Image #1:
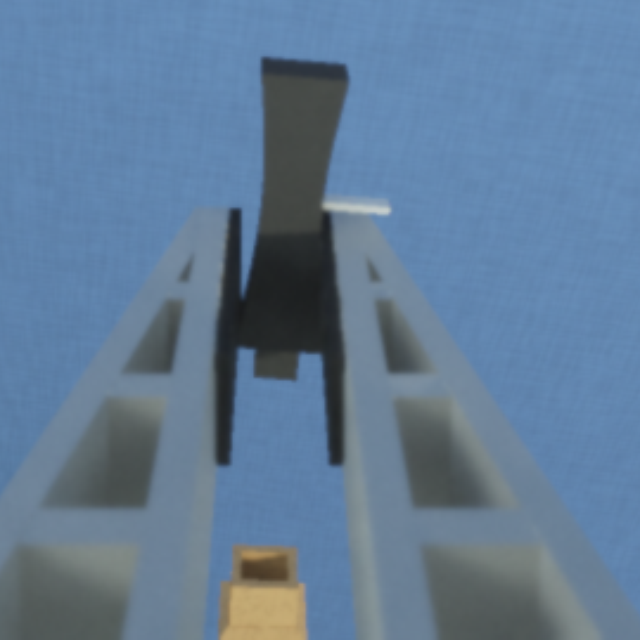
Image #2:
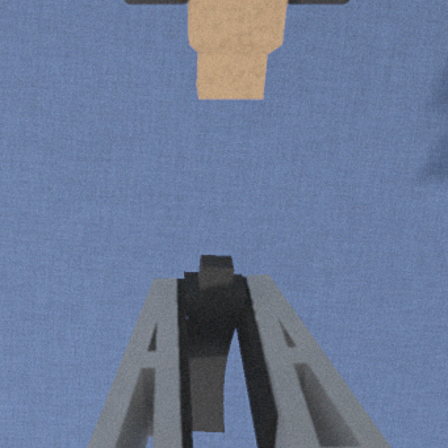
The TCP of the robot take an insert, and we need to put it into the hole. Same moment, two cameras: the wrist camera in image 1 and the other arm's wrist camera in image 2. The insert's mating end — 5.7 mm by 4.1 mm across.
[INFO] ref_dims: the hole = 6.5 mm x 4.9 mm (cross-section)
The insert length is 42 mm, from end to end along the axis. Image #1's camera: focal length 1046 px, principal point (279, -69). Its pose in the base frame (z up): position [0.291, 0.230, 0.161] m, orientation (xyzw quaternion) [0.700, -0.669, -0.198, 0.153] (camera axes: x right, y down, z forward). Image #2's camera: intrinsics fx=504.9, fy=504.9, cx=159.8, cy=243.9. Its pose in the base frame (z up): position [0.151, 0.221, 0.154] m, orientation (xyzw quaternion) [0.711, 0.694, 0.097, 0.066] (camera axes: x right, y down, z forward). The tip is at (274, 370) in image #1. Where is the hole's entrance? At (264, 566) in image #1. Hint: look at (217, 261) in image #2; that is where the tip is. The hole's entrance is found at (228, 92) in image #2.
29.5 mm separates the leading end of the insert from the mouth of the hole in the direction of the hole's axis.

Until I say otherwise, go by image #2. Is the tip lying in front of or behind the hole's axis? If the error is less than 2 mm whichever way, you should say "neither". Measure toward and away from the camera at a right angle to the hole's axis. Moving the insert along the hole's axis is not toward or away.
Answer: neither

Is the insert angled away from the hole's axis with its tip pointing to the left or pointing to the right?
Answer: right

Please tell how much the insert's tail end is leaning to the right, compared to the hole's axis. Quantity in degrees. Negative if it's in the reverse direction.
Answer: -3
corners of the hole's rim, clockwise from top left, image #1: (241, 551), (288, 553), (288, 581), (240, 579)
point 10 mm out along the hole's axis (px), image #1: (268, 502)
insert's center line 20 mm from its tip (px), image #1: (288, 229)
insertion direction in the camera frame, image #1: [-0.05, 0.98, 0.19]
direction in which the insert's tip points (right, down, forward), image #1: [-0.09, 0.98, 0.17]
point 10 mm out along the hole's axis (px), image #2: (224, 157)
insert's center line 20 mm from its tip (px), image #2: (207, 345)
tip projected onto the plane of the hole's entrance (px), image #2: (228, 91)
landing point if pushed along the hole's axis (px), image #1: (264, 564)
